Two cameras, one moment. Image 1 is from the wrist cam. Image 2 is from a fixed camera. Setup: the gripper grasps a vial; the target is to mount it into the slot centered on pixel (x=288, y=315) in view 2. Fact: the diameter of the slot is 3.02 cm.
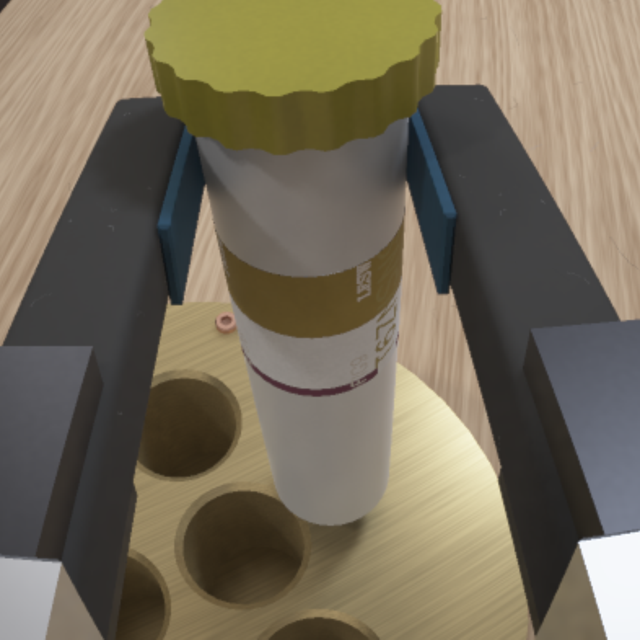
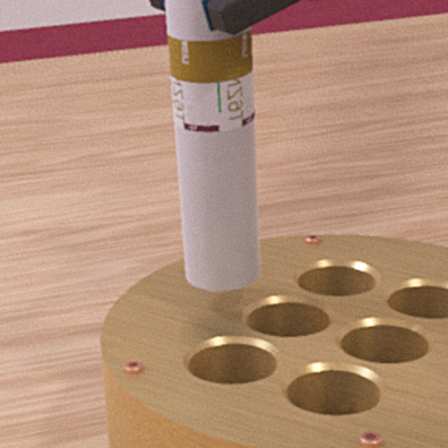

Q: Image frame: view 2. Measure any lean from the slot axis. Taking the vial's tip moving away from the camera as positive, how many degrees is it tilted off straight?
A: 3°
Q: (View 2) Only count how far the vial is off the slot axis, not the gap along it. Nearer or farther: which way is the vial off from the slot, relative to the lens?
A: Farther
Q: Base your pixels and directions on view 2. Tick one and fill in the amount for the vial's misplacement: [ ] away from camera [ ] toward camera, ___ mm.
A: Away from camera, 11.6 mm
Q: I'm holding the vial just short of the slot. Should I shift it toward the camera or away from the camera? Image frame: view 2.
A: I should shift it toward the camera.
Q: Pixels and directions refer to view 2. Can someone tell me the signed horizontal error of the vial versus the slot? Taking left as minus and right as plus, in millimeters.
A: -23.5 mm
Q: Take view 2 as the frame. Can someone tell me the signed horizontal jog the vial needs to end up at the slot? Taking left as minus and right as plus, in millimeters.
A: +23.5 mm
